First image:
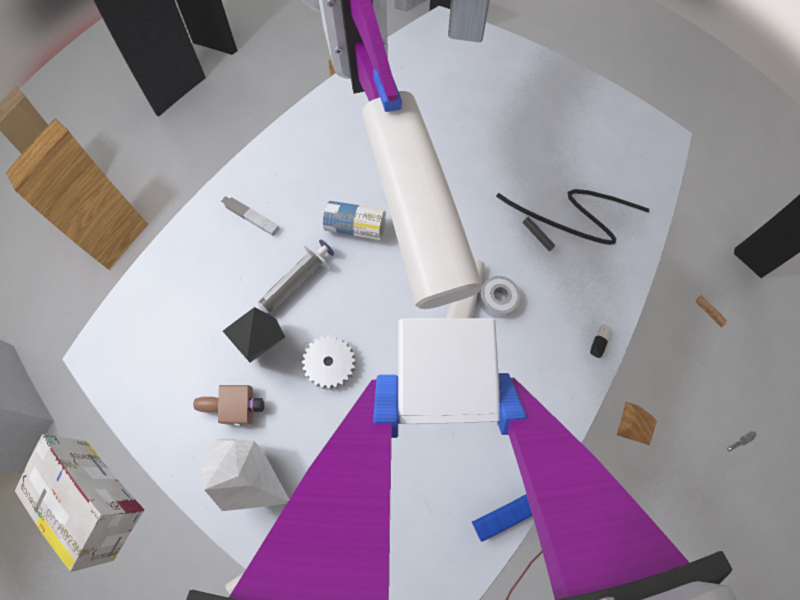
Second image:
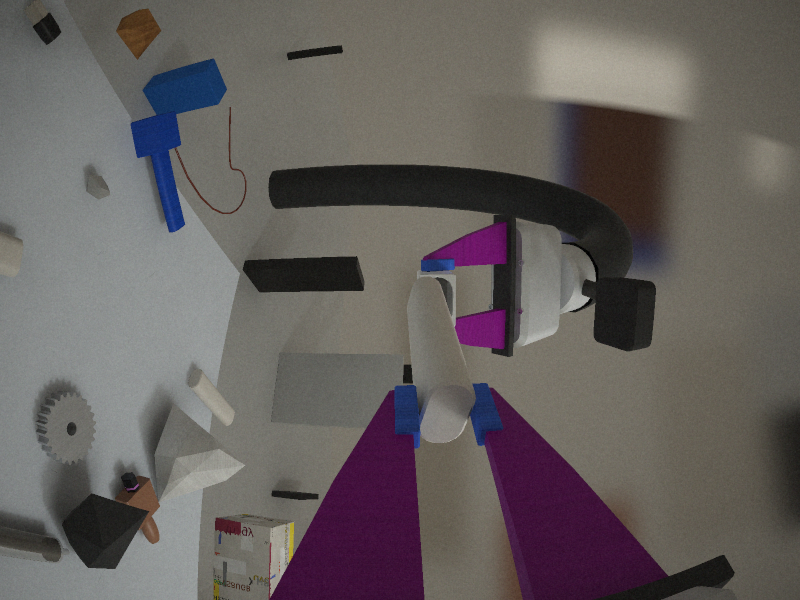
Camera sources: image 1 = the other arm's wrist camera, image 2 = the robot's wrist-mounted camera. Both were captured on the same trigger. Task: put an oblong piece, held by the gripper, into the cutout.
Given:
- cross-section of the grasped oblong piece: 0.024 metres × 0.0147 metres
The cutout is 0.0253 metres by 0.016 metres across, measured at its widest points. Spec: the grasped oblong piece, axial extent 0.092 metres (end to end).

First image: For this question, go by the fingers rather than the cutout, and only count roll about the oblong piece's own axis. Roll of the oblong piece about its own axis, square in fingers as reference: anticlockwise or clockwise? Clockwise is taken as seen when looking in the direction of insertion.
clockwise
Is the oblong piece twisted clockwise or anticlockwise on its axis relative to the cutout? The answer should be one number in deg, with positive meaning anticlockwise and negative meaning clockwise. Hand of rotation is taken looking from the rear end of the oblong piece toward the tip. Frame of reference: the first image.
-15
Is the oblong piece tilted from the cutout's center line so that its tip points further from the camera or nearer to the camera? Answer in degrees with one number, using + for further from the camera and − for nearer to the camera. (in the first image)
3
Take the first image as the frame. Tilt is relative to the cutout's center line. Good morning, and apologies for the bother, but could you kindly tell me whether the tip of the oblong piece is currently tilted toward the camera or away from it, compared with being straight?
Away
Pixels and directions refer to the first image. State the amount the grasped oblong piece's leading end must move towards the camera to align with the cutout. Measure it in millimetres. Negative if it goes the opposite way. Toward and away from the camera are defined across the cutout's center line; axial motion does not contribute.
8.0
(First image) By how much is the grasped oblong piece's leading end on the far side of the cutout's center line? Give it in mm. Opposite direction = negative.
8.0
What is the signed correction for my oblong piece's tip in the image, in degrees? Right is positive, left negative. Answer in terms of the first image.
-14°
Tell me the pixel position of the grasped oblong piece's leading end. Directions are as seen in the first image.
(450, 298)
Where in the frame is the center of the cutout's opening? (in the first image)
(444, 326)
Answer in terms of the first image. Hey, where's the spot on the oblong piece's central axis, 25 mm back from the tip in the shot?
(430, 234)
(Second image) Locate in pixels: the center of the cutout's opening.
(437, 301)
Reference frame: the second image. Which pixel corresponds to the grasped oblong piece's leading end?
(424, 298)
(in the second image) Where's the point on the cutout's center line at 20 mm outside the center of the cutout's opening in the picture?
(440, 307)
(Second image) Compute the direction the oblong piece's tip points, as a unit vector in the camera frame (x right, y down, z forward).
[-0.01, -0.39, 0.92]
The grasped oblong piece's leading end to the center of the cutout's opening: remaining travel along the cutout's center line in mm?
11.8 mm
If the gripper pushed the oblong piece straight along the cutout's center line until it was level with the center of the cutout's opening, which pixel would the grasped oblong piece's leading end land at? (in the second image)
(422, 295)
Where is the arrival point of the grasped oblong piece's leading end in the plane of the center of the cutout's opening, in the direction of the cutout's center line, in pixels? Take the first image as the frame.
(451, 332)
